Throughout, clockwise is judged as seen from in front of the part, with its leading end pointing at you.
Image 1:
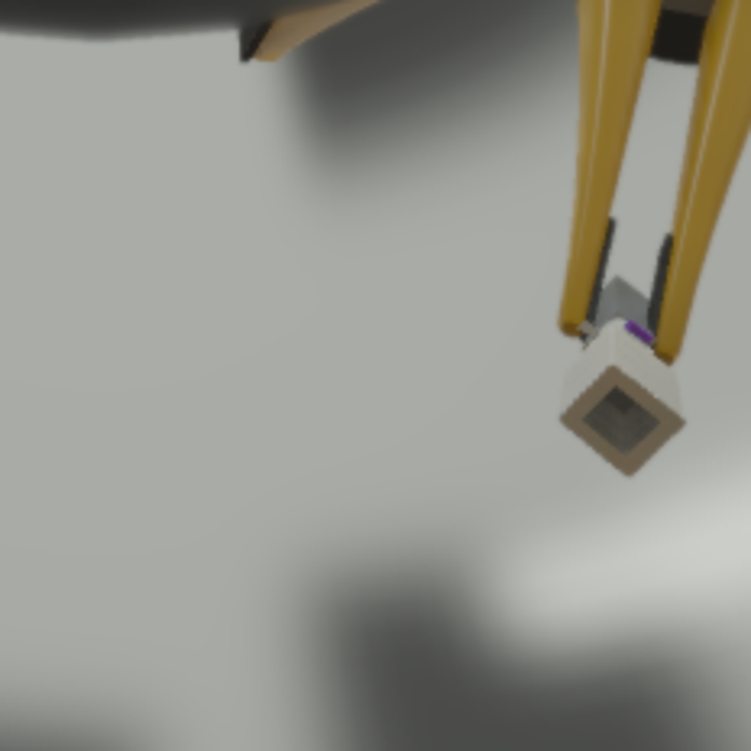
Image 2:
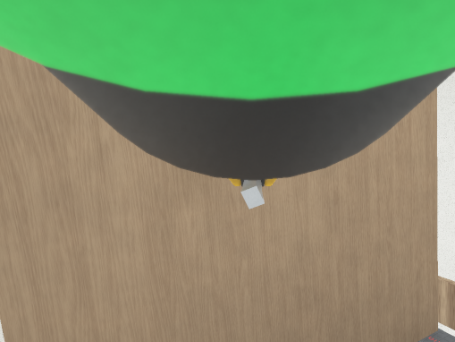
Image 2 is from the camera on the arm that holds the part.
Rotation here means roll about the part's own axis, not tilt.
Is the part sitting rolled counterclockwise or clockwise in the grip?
Clockwise

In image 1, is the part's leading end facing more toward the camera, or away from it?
Toward

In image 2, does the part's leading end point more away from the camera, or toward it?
Away

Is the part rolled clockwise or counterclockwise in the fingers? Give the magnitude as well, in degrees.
Clockwise, 23°
